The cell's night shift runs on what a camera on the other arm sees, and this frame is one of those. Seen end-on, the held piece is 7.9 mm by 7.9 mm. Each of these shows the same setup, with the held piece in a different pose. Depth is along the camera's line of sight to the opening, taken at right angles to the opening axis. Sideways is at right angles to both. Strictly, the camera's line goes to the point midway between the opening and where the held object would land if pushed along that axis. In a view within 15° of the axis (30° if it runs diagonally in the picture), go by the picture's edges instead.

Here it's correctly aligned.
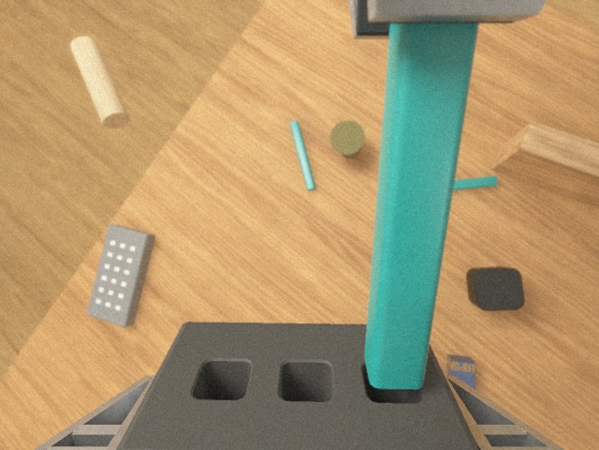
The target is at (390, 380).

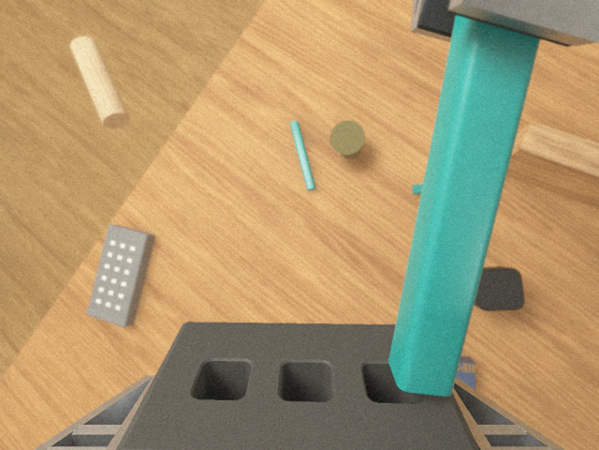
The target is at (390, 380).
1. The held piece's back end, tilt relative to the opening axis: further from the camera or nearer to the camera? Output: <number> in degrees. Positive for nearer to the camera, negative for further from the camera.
-8.3
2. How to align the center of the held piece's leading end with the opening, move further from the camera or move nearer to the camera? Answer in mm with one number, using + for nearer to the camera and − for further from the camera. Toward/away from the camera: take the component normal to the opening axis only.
-0.6
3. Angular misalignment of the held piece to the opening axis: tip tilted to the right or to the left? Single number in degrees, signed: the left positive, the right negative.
3.7
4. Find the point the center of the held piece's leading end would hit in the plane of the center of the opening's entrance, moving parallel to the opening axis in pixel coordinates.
(416, 389)
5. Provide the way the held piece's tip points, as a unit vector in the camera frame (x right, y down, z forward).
[-0.11, 0.96, 0.25]

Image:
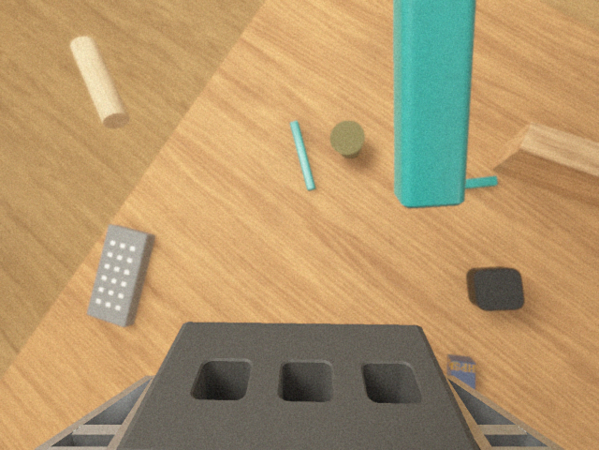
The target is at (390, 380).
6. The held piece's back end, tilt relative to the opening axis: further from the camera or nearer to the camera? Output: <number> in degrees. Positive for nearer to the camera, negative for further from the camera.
-0.2
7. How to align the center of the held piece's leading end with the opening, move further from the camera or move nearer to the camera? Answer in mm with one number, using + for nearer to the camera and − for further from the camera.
3.4
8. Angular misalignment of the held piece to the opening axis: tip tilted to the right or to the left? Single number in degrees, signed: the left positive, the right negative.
-5.6
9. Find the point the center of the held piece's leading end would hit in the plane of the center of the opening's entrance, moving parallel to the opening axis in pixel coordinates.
(405, 368)
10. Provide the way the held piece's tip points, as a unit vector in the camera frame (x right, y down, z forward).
[0.09, 0.94, 0.32]

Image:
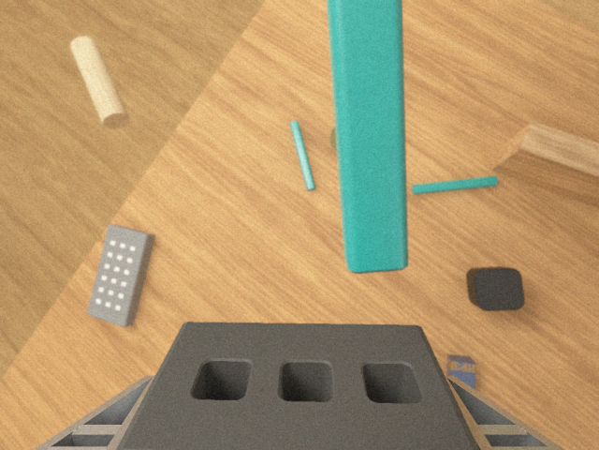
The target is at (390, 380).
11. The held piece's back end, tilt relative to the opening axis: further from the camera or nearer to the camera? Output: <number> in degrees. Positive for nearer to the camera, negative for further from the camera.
-5.0
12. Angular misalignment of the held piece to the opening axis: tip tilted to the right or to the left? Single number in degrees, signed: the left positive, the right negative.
-7.0
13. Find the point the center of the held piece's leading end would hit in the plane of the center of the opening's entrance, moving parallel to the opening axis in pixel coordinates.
(365, 379)
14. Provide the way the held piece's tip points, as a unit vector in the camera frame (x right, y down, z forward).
[0.10, 0.96, 0.24]

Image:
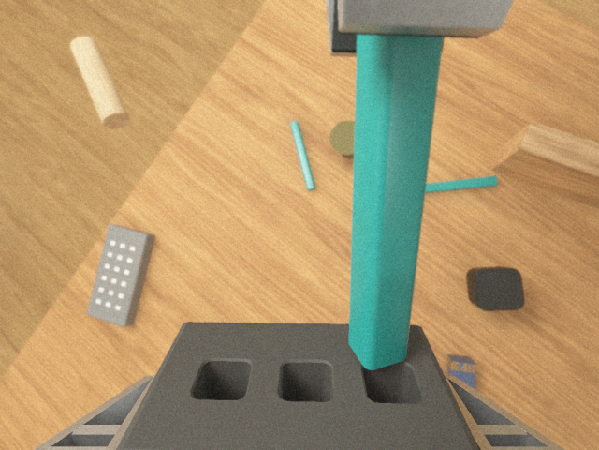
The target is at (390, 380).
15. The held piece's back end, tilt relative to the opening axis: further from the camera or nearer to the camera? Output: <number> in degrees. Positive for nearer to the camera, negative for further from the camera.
4.2
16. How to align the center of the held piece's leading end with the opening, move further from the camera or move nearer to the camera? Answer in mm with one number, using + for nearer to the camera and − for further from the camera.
5.7
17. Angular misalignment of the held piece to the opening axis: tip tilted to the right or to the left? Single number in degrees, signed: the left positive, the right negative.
-0.8
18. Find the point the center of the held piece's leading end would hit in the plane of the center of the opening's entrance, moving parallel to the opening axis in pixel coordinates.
(376, 353)
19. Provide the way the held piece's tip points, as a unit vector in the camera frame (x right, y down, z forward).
[0.04, 0.91, 0.42]

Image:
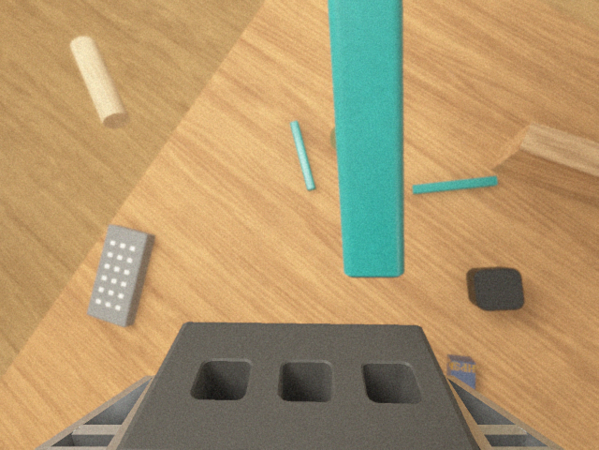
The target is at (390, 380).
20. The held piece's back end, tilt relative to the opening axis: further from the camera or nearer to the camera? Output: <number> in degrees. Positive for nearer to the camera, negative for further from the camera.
-2.2
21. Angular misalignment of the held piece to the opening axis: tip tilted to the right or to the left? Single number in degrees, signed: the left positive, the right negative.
-6.0
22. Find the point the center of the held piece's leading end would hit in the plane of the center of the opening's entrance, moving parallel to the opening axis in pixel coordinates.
(364, 378)
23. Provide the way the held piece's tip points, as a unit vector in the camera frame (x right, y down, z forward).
[0.09, 0.95, 0.29]

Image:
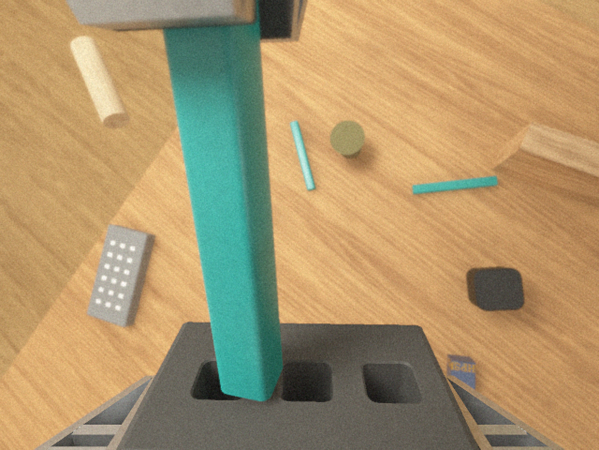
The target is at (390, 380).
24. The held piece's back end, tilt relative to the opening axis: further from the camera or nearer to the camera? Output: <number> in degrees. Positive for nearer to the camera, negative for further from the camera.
2.9
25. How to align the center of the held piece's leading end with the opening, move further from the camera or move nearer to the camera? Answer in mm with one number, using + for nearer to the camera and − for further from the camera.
-2.4
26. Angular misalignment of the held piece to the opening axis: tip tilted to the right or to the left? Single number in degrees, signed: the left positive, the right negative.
-1.7
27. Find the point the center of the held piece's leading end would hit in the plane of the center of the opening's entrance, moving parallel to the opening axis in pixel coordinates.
(253, 384)
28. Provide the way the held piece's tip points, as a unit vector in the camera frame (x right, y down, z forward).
[0.03, 0.92, 0.40]

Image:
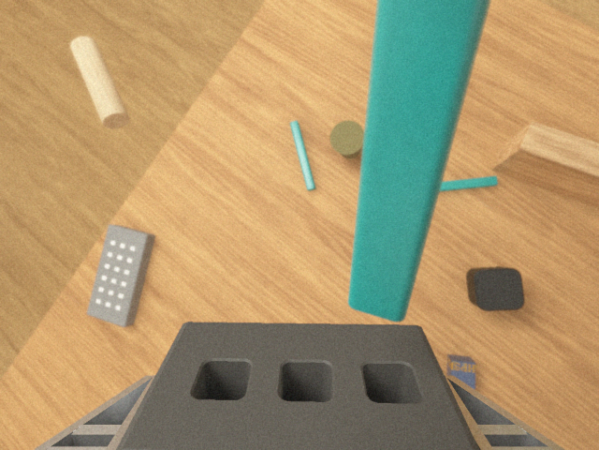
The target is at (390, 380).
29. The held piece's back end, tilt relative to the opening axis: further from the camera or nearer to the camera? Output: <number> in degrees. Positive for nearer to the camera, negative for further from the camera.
18.3
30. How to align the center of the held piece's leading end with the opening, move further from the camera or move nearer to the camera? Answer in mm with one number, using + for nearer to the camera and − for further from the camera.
-1.0
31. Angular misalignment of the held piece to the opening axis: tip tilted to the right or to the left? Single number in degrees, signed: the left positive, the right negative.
3.9
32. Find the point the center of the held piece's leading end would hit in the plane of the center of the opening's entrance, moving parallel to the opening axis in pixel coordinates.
(372, 381)
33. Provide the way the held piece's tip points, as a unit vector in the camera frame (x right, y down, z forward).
[0.02, 0.77, 0.64]
